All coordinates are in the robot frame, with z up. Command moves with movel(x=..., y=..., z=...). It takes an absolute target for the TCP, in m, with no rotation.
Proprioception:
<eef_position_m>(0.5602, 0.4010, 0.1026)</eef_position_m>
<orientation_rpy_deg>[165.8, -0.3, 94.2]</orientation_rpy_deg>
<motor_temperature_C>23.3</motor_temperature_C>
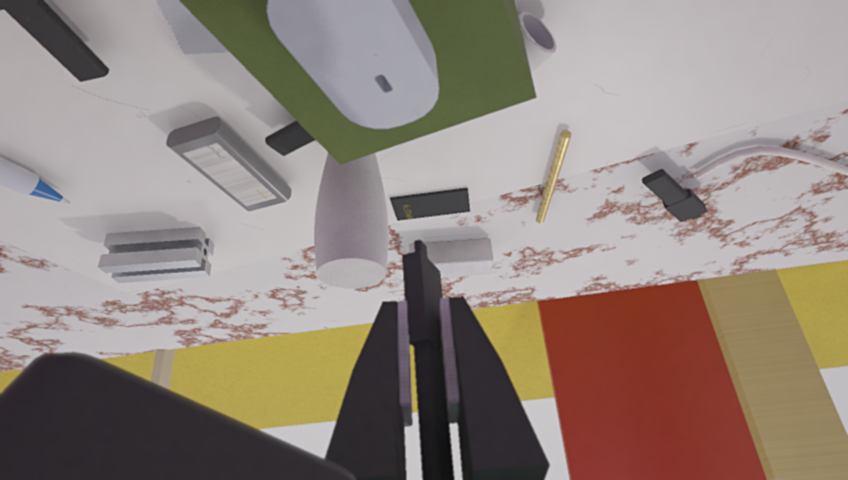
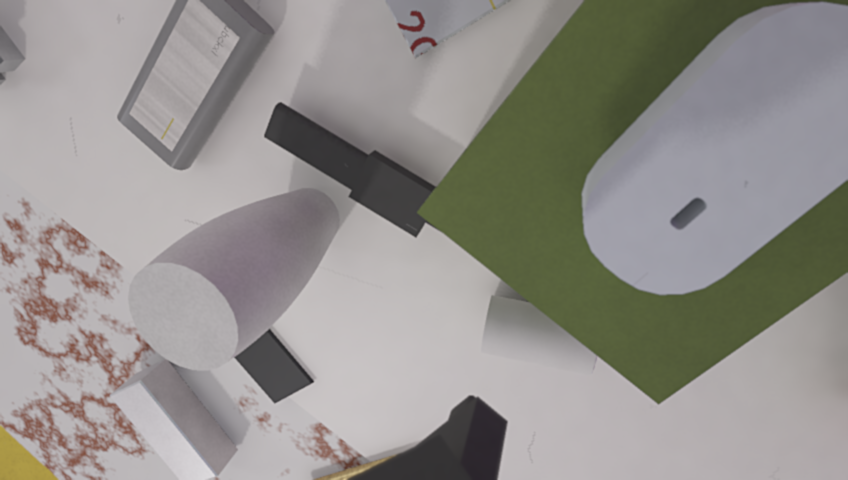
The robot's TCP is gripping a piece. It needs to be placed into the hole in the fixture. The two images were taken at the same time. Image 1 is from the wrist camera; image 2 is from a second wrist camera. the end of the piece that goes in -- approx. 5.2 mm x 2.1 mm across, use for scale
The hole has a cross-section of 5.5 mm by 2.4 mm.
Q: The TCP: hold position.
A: movel(x=0.5602, y=0.4010, z=0.1026)
